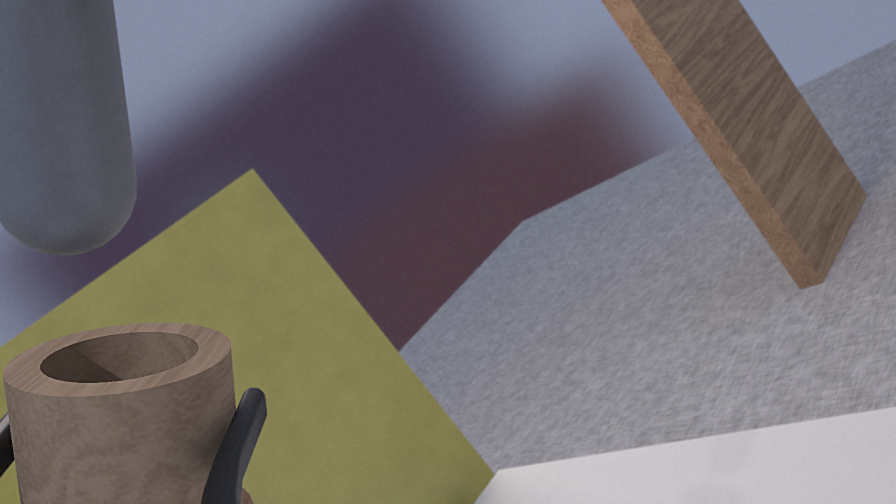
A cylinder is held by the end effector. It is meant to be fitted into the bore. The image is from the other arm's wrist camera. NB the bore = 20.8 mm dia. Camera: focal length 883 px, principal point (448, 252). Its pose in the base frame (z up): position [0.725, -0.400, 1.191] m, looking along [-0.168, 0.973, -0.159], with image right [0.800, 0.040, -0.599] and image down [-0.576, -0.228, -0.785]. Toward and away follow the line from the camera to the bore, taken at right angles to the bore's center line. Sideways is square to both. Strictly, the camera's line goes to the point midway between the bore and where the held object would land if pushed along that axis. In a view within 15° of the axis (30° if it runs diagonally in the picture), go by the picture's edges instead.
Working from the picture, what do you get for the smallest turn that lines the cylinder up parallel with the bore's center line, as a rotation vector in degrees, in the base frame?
[-2, 1, 1]
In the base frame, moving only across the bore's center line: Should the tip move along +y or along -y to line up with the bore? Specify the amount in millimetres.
+y, 4 mm
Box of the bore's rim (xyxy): [40, 331, 198, 382]
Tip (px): (74, 251)
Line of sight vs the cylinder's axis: 77 deg
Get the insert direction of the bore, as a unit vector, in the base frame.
[-0.58, 0.00, -0.81]
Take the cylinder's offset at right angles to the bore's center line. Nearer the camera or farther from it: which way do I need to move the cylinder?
Farther from it.
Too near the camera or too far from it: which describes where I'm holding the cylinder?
Too near the camera.
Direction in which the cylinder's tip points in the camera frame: [0.04, 0.96, 0.26]
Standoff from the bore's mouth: 16 mm
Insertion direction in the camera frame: [0.02, 0.97, 0.23]
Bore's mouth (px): (121, 355)
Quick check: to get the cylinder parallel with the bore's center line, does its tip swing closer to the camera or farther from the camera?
Closer
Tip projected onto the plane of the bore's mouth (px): (87, 366)
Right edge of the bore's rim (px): (197, 344)
